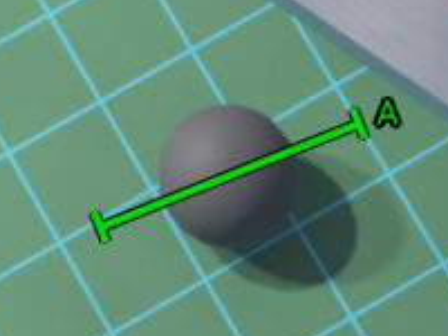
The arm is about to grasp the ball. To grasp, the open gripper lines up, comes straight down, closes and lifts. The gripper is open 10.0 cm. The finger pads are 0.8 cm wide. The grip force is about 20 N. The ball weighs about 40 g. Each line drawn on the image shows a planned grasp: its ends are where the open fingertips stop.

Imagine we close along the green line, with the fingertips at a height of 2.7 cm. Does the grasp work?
Yes
